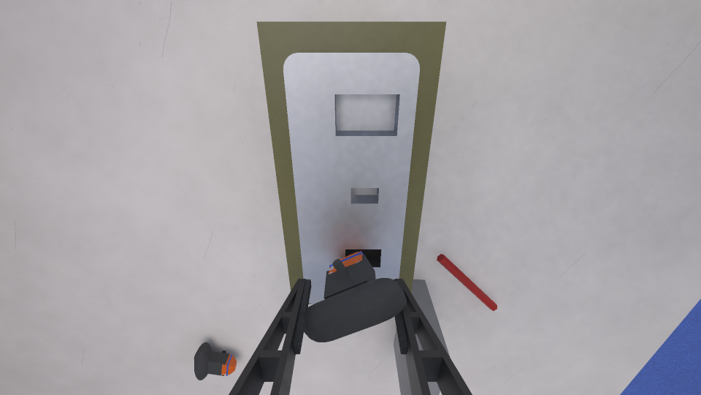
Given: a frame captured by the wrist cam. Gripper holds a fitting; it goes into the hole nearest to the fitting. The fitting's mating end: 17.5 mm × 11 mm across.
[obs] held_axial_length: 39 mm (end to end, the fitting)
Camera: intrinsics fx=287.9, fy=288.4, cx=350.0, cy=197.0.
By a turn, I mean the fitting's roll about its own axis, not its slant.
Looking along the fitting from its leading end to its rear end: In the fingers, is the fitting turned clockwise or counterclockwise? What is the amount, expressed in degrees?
28 degrees clockwise
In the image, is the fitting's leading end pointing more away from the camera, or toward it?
away
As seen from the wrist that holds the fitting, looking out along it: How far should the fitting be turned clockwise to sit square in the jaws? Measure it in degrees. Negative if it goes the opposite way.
28
